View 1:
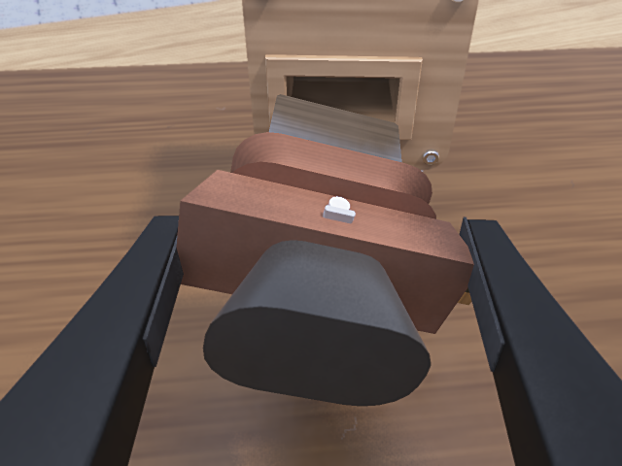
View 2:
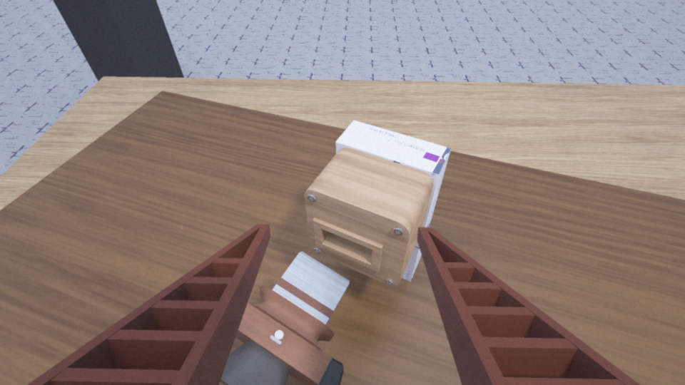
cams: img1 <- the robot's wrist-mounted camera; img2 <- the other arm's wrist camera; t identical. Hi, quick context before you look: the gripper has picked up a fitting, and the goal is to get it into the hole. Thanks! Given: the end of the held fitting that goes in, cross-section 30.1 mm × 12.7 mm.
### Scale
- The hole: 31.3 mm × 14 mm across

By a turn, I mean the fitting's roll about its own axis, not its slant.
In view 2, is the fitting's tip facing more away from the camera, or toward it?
away
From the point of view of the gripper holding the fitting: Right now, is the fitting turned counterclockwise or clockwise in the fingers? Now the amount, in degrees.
clockwise, 14°
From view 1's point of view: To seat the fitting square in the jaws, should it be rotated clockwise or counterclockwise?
counterclockwise
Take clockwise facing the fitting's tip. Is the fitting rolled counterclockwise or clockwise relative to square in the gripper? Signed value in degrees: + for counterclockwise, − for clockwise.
14
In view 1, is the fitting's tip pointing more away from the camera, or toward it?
away
